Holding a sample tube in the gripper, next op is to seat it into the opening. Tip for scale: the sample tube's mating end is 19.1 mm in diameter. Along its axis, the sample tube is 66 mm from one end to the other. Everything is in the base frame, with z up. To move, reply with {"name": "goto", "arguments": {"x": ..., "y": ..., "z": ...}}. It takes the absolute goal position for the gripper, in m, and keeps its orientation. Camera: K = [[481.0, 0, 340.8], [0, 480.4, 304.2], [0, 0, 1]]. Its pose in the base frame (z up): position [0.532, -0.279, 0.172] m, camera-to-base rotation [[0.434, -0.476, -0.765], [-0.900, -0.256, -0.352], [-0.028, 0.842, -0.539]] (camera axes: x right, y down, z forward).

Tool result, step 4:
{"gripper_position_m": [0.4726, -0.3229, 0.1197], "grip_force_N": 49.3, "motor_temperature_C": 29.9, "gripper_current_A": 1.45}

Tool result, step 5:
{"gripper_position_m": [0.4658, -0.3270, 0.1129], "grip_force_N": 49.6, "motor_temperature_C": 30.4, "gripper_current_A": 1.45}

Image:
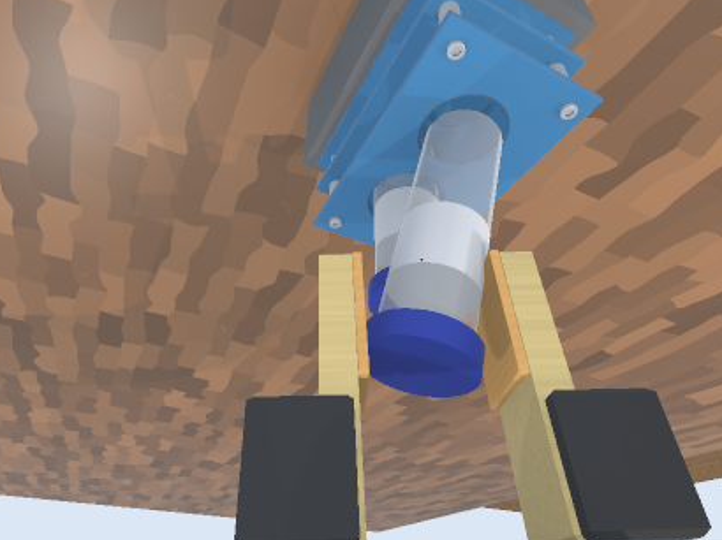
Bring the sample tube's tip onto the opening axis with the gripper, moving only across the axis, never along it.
{"name": "goto", "arguments": {"x": 0.4654, "y": -0.3275, "z": 0.1129}}
